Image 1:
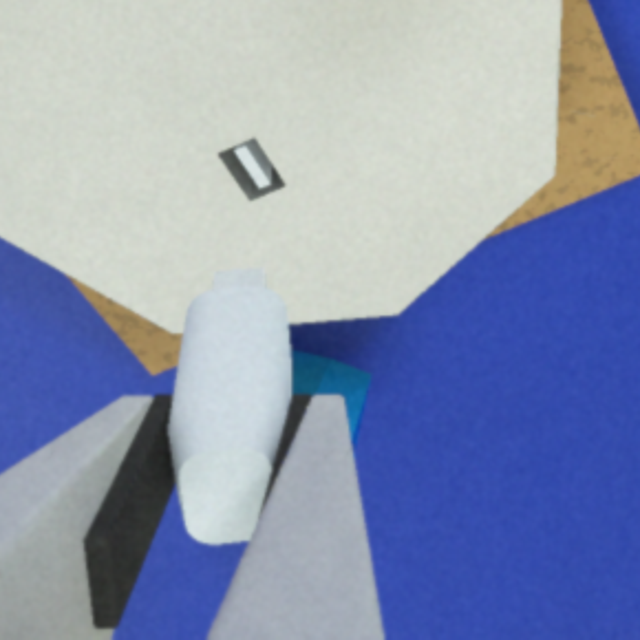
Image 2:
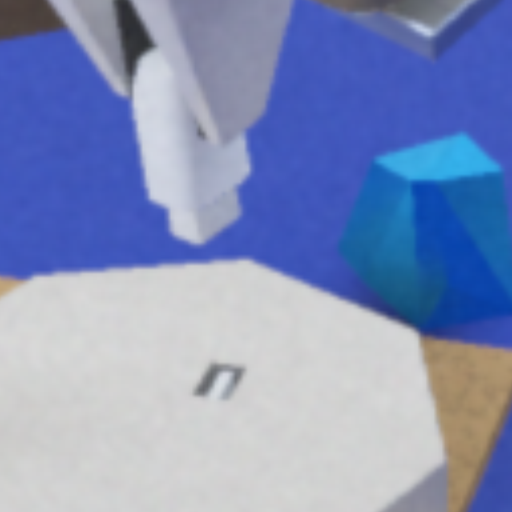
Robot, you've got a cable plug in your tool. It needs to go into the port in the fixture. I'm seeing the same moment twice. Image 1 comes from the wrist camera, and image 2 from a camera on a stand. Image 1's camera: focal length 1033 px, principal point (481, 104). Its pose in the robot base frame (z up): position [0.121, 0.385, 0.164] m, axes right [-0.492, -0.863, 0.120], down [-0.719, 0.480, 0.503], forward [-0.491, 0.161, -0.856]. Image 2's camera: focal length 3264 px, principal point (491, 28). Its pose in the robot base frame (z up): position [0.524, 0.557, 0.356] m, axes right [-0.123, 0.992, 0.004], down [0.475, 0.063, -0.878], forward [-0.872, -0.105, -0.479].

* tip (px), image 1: (242, 300)
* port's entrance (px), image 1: (252, 170)
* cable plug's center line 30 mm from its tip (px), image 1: (231, 457)
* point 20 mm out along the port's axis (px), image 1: (242, 244)
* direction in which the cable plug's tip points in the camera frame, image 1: [-0.16, -0.42, 0.89]
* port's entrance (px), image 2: (219, 381)
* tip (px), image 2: (206, 225)
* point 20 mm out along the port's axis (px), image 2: (215, 288)
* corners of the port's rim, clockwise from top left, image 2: (210, 361), (247, 367), (229, 400), (191, 395)
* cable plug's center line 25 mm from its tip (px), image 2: (187, 107)
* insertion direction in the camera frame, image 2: [0.00, 0.88, 0.48]
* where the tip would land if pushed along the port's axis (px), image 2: (213, 380)
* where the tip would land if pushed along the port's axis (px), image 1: (258, 167)

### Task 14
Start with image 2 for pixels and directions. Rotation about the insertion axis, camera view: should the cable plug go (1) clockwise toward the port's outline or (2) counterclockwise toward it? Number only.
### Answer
2

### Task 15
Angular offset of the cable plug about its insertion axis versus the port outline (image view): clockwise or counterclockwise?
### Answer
clockwise

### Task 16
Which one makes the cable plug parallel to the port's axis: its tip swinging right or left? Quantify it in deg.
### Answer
left, 6 deg

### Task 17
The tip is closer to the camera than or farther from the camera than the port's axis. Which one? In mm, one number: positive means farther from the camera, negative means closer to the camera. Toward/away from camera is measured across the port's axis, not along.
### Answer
0.3
